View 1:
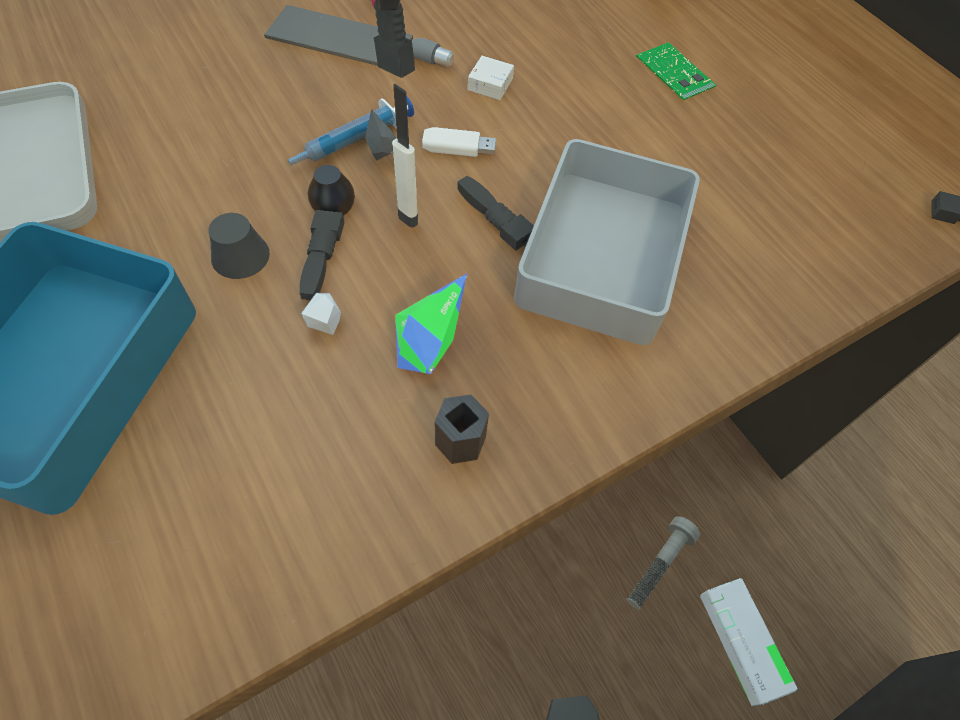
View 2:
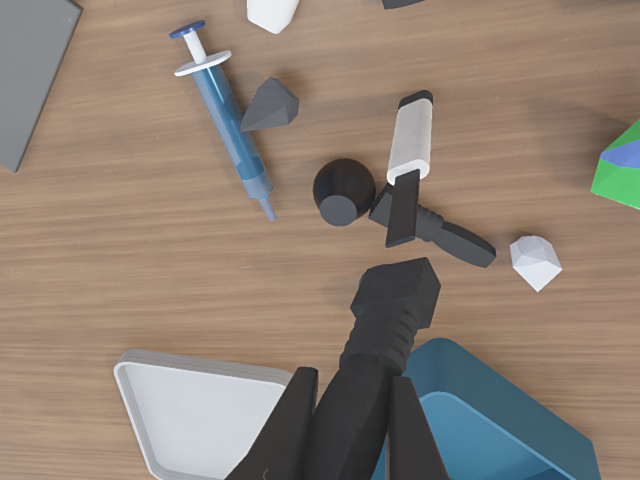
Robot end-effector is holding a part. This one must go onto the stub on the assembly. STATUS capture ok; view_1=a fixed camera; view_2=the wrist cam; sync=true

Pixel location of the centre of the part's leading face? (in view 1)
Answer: [396, 68]
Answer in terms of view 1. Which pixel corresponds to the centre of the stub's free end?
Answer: [399, 87]
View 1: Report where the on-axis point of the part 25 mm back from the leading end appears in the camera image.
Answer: [390, 20]
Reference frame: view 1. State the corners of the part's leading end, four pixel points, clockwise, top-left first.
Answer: [377, 67], [391, 59], [415, 70], [401, 78]
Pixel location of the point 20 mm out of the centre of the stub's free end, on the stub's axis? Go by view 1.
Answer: [397, 54]
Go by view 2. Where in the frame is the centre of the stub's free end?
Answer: [400, 242]
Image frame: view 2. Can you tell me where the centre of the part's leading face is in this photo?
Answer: [403, 277]
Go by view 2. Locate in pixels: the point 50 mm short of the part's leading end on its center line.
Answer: [345, 435]
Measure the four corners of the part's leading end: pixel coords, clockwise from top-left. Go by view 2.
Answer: [366, 268], [427, 255], [442, 286], [381, 296]
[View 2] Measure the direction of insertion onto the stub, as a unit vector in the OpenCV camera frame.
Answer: [0.18, -0.58, 0.79]
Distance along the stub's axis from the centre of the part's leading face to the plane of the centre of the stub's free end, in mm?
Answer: 13 mm
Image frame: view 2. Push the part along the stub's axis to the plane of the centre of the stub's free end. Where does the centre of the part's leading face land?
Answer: [406, 247]
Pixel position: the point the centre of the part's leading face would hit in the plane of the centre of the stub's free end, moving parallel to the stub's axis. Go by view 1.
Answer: [397, 90]
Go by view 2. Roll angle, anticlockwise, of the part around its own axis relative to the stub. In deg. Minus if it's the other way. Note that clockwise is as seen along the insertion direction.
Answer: 1
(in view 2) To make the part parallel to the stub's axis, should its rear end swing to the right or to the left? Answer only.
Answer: Right
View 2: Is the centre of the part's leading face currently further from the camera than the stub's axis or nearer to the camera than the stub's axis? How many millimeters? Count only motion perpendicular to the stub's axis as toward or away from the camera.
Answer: Further, 1 mm
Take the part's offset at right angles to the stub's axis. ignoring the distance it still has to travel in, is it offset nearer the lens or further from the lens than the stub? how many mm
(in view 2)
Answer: further from the lens, 1 mm
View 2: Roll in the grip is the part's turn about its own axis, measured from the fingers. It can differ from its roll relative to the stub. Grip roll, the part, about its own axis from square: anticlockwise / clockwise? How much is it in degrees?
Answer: Anticlockwise, 30°
